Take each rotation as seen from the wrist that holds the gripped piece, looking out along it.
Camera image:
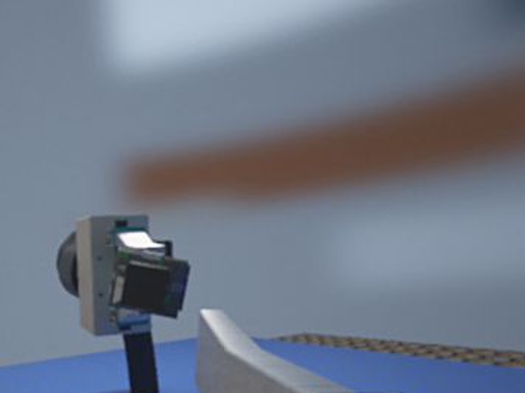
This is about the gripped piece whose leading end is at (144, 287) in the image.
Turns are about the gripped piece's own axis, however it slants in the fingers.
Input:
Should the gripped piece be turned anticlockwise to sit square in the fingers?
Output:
no
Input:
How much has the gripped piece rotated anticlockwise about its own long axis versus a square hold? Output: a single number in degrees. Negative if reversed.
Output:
12
